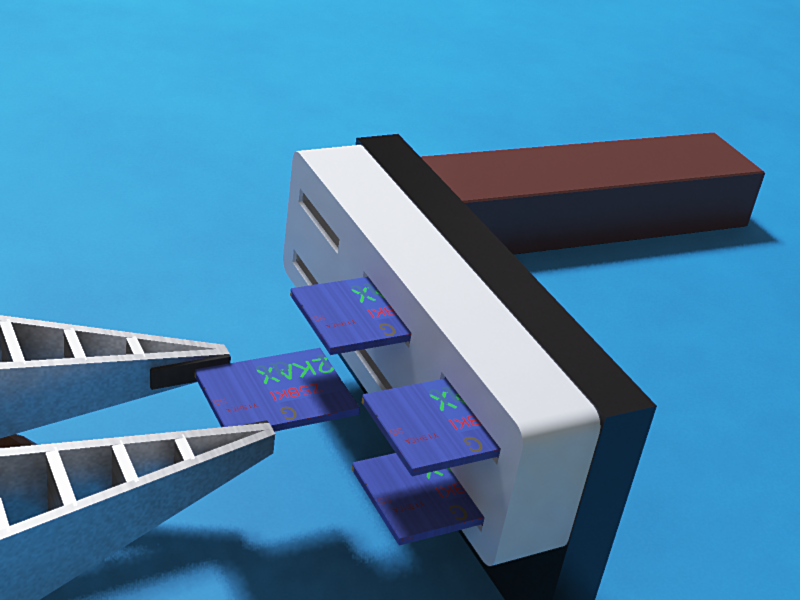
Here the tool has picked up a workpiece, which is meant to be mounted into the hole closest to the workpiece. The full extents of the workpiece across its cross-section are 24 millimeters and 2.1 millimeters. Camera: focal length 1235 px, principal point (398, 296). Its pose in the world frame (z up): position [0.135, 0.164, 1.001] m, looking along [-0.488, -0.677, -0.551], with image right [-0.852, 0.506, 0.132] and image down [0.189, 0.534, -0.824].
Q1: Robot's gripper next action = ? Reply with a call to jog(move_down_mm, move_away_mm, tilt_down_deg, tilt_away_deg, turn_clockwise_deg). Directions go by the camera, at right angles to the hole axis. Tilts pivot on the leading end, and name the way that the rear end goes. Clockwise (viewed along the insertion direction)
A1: jog(-0.1, 0.3, 0, 0, 0)
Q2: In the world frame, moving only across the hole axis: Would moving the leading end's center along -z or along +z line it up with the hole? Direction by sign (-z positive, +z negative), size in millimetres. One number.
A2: 0
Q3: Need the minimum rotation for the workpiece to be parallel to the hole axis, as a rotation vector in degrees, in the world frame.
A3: [0, 0, 0]
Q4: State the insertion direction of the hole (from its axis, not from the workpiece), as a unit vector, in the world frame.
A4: [-1.00, 0.09, 0.00]
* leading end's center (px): (339, 380)
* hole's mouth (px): (375, 372)
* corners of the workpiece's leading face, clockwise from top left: (320, 347), (360, 407), (359, 414), (319, 354)
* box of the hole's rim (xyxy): [354, 338, 398, 409]
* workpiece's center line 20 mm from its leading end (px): (260, 394)
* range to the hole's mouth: 29.9 cm
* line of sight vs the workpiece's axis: 68.0°
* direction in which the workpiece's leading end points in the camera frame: [0.89, -0.14, 0.43]
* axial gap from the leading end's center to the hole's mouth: 10 mm
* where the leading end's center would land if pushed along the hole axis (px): (376, 373)
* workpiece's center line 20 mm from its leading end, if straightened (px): (260, 394)
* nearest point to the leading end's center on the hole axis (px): (339, 379)
